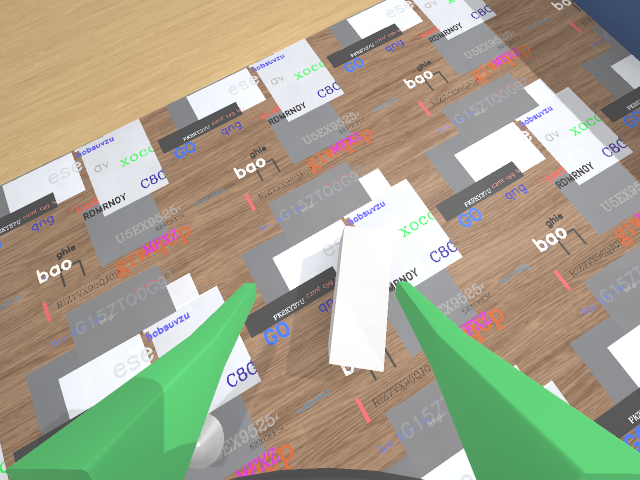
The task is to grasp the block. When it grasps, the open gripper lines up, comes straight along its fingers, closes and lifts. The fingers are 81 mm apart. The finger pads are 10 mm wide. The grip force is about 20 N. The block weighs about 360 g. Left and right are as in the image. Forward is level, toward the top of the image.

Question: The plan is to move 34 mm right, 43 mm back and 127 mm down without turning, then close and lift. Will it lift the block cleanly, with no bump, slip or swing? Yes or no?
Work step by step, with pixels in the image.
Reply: Open fingertips: (319, 328) and (394, 328)
Their height above the table: 18 mm
Way in: clear.
The fingers overlap it by 57 mm from their tips.
Width at the pads: 47 mm
Once gripped, the pads press on it head-on.
Weight: about 360 g
Center of mass: (357, 292)
The pads can hold that.
Answer: Yes
